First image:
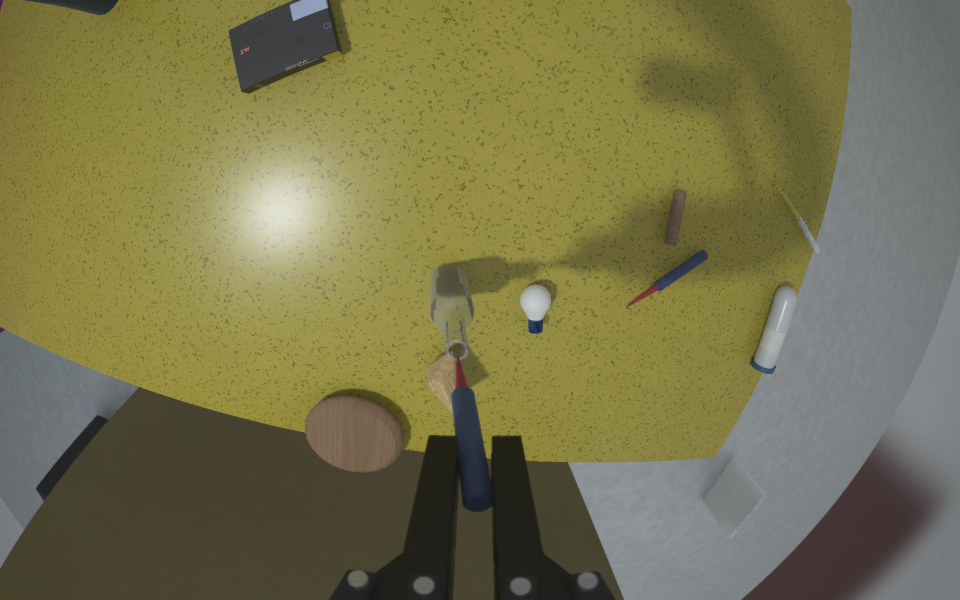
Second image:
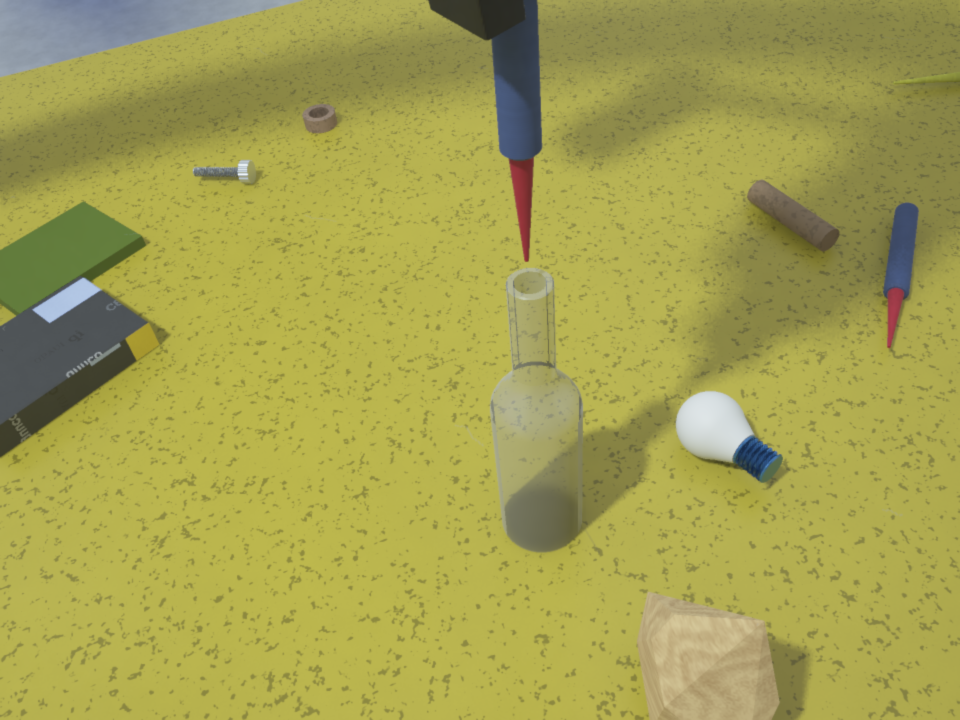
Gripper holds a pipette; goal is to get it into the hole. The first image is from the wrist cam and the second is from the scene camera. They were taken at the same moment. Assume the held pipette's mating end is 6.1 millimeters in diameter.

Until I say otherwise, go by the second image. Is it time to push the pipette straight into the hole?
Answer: Yes. It's lined up and straight, so push it straight in.

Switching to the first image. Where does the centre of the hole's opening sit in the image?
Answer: [457, 350]

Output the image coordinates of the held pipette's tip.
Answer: [457, 356]

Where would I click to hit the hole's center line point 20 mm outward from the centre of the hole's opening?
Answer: [459, 371]

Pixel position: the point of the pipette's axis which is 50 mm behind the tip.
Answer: [466, 421]

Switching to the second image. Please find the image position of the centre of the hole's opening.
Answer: [529, 282]

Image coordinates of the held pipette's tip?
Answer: [526, 260]

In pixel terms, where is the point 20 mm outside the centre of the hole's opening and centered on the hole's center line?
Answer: [526, 220]

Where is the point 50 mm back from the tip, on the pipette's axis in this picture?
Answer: [517, 77]

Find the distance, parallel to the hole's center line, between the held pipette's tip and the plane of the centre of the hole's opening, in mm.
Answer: 7.1 mm

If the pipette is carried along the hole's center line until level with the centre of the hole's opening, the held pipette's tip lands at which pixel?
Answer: [527, 281]

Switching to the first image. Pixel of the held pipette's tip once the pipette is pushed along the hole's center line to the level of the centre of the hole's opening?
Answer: [456, 349]

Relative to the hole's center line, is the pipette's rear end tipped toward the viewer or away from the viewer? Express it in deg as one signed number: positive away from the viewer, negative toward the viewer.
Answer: -0.1
